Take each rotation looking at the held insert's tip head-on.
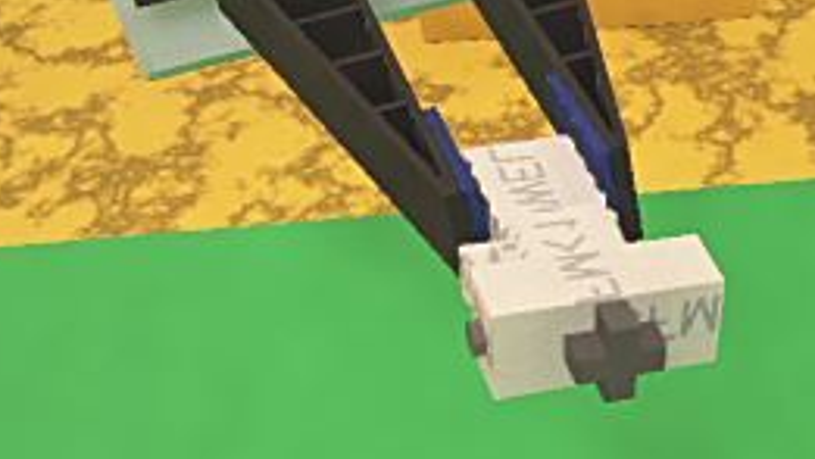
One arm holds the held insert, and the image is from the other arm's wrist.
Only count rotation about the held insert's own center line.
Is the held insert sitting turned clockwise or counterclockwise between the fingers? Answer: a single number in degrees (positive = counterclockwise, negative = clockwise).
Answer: -10.0

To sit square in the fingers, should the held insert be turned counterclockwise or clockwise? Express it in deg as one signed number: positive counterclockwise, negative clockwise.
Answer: 10.0

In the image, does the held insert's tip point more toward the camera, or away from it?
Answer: toward
